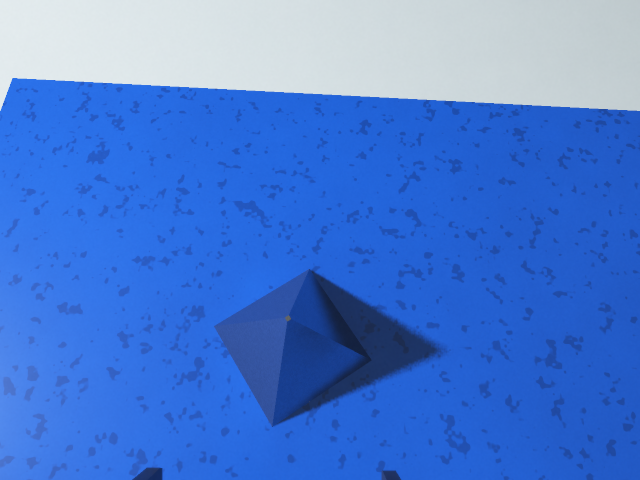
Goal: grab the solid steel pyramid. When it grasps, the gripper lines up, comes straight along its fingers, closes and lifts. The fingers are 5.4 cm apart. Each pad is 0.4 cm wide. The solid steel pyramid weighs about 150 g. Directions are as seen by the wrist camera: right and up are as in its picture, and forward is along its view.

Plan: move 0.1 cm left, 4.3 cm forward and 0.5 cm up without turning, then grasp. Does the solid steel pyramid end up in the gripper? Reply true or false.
false

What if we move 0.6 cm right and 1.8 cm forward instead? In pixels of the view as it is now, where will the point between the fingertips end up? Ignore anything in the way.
(300, 447)

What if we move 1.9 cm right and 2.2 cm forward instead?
(343, 441)
